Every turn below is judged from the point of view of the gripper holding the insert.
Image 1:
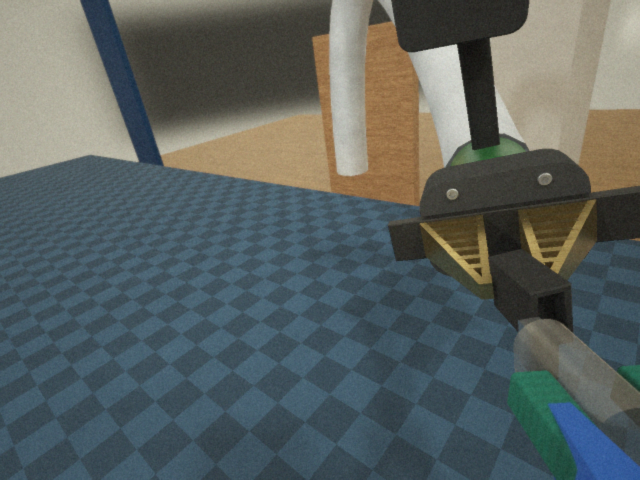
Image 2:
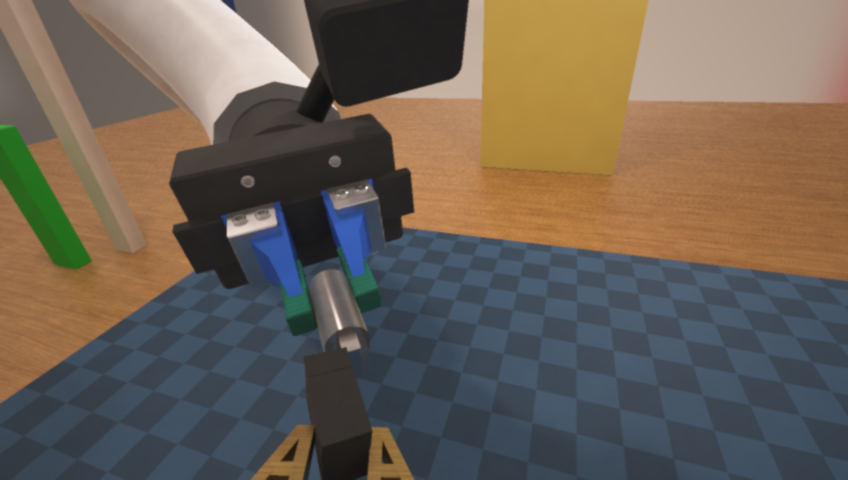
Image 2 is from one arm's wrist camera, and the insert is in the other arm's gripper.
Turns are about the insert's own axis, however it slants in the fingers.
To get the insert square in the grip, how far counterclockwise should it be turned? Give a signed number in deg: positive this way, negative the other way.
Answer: -8

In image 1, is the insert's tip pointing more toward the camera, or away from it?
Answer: Away
